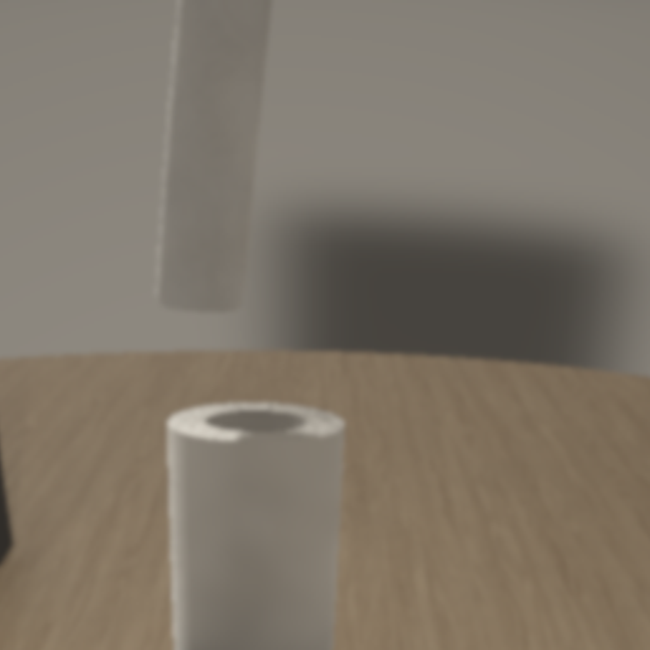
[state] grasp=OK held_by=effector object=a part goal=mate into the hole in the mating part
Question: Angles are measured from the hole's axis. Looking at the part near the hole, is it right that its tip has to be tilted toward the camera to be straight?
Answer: Yes
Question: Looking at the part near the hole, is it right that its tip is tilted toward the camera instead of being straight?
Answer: No
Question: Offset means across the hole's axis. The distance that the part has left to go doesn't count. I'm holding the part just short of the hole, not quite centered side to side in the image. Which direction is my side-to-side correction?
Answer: Rightward.
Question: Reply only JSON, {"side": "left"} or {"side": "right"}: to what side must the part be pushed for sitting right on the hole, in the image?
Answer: {"side": "right"}
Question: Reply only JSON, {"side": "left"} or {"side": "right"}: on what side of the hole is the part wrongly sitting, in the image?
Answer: {"side": "left"}
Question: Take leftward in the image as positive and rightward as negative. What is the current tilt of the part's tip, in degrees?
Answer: 4°
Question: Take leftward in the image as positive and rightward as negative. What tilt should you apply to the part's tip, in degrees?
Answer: -4°
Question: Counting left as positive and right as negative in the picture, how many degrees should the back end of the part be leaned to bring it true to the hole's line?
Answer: 4°
